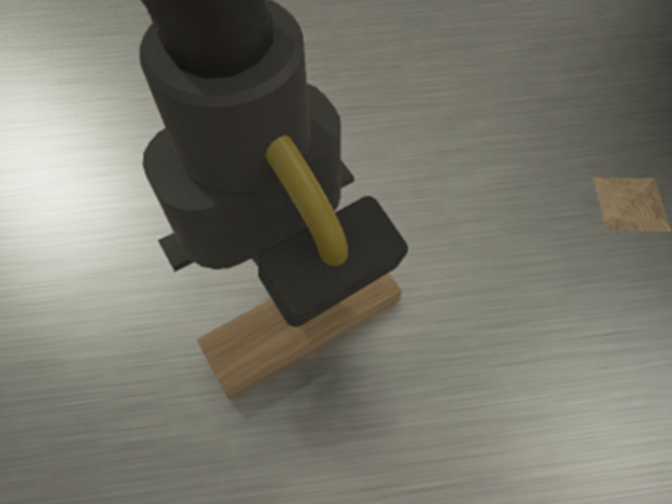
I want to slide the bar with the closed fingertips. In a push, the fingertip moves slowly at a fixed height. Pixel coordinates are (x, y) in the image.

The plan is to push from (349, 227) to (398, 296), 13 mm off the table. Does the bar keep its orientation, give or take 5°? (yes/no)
no
